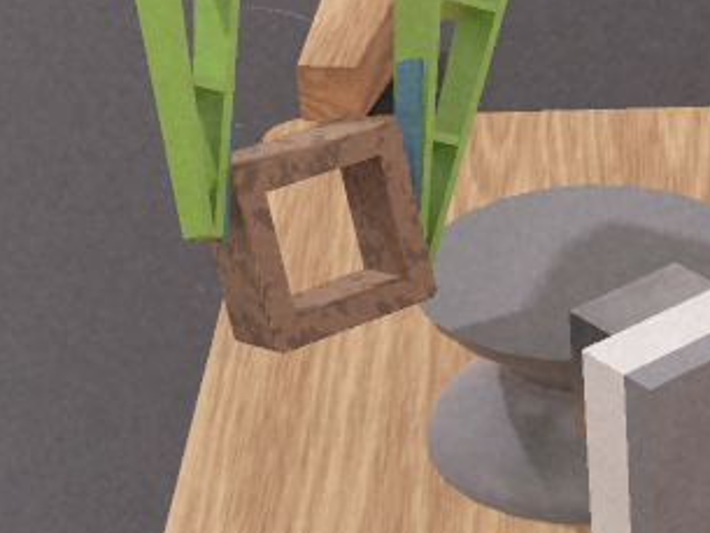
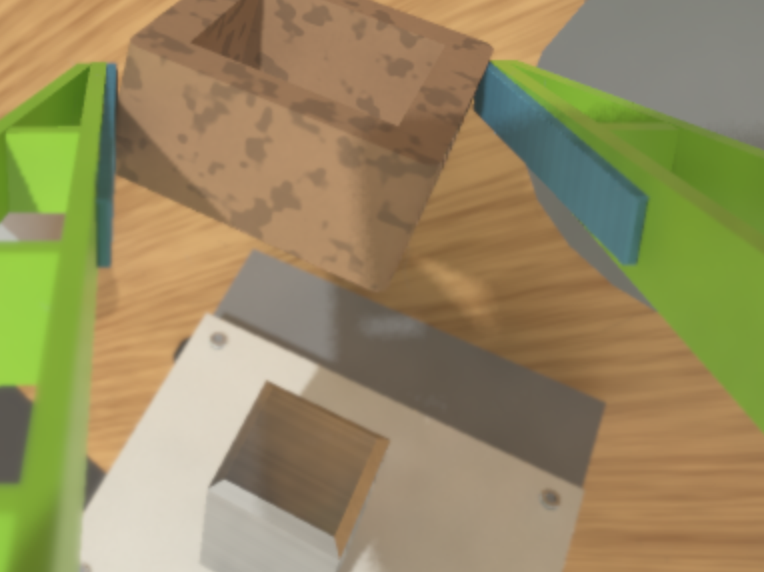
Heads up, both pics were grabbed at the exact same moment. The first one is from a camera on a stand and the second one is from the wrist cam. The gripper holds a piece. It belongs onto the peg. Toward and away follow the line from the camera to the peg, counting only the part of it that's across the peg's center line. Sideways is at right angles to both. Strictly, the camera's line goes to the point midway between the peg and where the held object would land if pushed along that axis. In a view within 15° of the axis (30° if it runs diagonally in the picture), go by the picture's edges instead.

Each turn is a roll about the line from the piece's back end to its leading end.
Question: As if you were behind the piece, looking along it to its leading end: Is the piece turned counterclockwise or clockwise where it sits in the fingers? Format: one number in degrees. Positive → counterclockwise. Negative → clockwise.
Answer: -27
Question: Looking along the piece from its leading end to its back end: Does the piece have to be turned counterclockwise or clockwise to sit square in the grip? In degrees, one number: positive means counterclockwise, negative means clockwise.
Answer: -27
